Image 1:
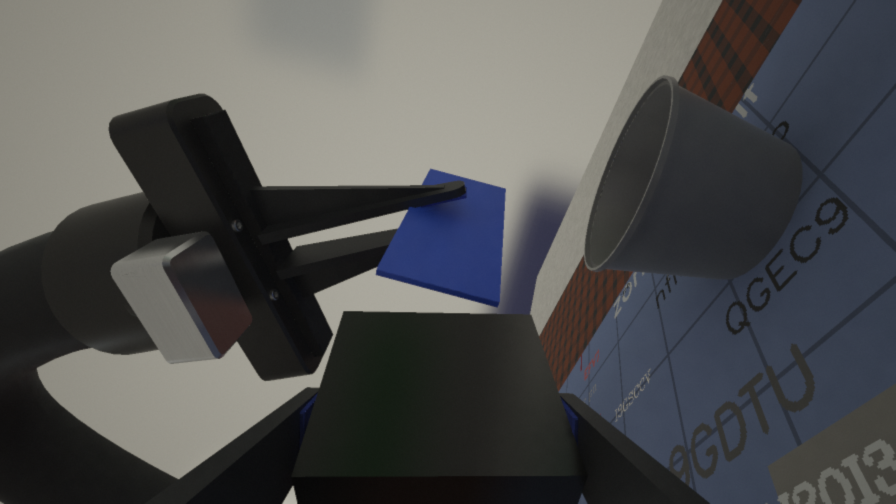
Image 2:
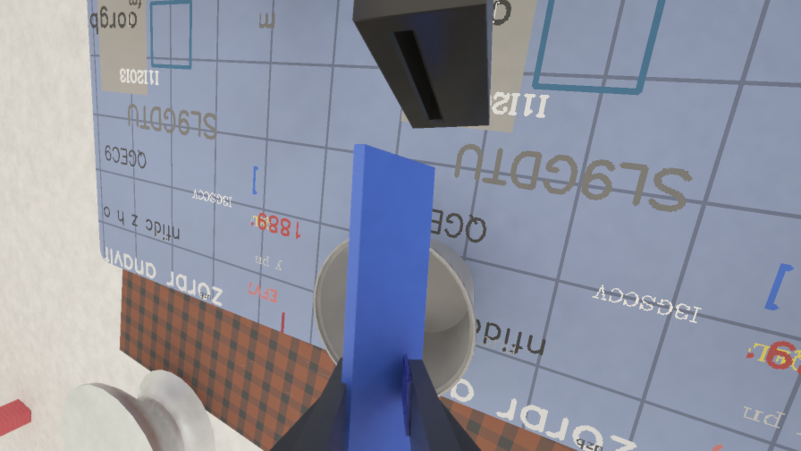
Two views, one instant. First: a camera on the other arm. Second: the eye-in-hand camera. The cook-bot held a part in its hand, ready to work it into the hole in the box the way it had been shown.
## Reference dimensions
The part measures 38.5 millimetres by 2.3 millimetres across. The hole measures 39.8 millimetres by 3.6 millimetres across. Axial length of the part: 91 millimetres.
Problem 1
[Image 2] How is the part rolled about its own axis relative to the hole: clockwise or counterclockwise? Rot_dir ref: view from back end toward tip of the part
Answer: Counterclockwise

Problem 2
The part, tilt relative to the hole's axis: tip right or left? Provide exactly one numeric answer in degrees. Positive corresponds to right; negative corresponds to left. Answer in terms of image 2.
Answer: 0

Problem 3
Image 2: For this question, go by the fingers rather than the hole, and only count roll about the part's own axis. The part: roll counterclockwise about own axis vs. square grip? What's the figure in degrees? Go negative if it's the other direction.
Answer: 27

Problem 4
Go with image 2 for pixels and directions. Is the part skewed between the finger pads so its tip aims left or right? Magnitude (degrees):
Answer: 1 degree right

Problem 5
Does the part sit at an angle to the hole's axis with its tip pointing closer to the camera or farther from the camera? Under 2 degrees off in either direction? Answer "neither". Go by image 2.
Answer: Closer

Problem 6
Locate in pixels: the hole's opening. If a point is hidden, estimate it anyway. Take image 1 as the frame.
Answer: (437, 335)

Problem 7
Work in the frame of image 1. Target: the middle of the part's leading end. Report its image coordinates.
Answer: (437, 288)

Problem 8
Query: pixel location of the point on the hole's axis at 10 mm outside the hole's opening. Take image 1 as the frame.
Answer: (437, 312)

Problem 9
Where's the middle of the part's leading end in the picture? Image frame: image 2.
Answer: (402, 158)

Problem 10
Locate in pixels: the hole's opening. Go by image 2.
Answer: (422, 87)

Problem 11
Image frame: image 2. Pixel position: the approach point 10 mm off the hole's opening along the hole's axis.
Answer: (420, 128)

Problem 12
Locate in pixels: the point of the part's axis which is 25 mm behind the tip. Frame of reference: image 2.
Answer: (396, 265)

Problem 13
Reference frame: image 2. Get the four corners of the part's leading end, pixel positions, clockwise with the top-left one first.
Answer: (354, 143), (365, 143), (435, 167), (427, 167)

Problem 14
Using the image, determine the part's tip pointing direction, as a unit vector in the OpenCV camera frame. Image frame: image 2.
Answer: [0.06, -1.00, -0.07]

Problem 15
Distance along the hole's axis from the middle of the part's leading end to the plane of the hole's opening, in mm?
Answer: 16.9 mm

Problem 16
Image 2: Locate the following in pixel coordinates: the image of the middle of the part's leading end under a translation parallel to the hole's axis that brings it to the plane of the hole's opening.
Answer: (407, 88)

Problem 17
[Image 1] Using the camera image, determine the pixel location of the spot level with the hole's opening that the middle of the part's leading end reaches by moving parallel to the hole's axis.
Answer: (437, 324)
